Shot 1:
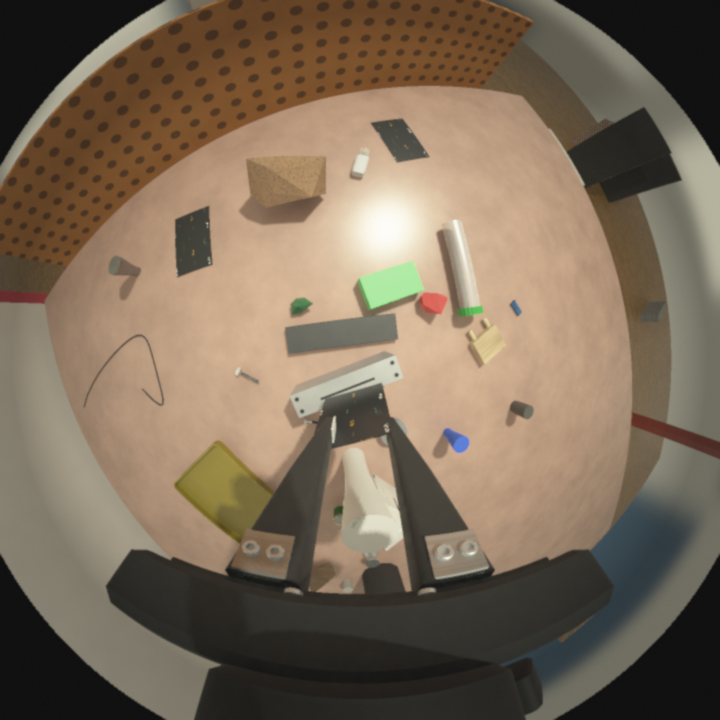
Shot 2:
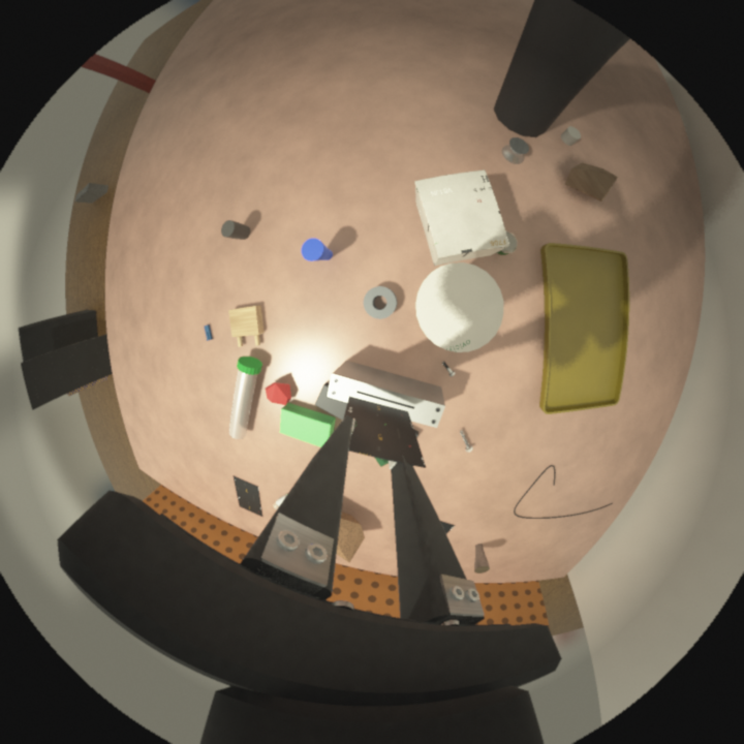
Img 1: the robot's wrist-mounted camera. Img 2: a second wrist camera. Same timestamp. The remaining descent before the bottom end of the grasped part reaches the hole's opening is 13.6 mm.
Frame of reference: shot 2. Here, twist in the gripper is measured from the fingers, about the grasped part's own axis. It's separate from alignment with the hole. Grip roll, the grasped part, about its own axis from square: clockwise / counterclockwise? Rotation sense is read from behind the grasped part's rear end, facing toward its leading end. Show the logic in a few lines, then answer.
Across its leading end, its midline runs from (350, 396) to (406, 411)
Square in the fingers, that would run from (354, 388) to (402, 418)
So it's rolled about 17° counterclockwise
Answer: counterclockwise
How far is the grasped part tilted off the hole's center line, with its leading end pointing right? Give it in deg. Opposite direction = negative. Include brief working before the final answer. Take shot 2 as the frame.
Leading end at (378, 404)
50 mm back along its center line: (380, 430)
If it were straight, that would be at (368, 432)
The difference has a component of 11.0 px right
At about 1.43 px/mm, that's 11.0 / 1.43 = 7.7 mm
Its rear end leans asin(7.7 / 50) = 9° that way, so its leading end points left
Answer: -9
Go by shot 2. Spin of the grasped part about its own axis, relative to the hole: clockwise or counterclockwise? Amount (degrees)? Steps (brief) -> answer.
Across its leading end, its midline runs from (350, 396) to (406, 411)
Matched to the hole, that would run from (350, 397) to (407, 410)
So it's rolled about 2° clockwise
Answer: clockwise, 2°
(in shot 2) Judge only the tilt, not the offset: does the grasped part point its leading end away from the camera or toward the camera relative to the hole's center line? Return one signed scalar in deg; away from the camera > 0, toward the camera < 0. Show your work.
Leading end at (378, 404)
50 mm back along its center line: (380, 430)
If it were straight, that would be at (368, 432)
The difference has a component of 5.9 px toward the camera
At about 1.21 px/mm, that's 5.9 / 1.21 = 4.9 mm
Its rear end leans asin(4.9 / 50) = 6° that way, so its leading end points away from the camera
Answer: +6
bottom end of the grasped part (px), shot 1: (353, 391)
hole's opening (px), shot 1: (347, 388)
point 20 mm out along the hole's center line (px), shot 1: (349, 394)
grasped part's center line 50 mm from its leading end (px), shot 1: (351, 416)
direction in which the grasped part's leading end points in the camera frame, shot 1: [0.00, -0.25, 0.97]
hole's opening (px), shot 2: (385, 399)
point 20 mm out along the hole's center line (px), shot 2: (382, 409)
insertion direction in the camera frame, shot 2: [0.18, -0.29, 0.94]
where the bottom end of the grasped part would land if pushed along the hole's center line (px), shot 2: (381, 398)
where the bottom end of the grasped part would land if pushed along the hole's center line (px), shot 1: (351, 387)
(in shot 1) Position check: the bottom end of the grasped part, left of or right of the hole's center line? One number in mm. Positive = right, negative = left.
+4.3
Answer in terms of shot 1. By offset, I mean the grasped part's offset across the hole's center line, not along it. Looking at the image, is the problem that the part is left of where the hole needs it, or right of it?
It's right of it.
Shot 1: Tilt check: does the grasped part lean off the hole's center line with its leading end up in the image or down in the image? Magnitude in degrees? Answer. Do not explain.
up, 8°
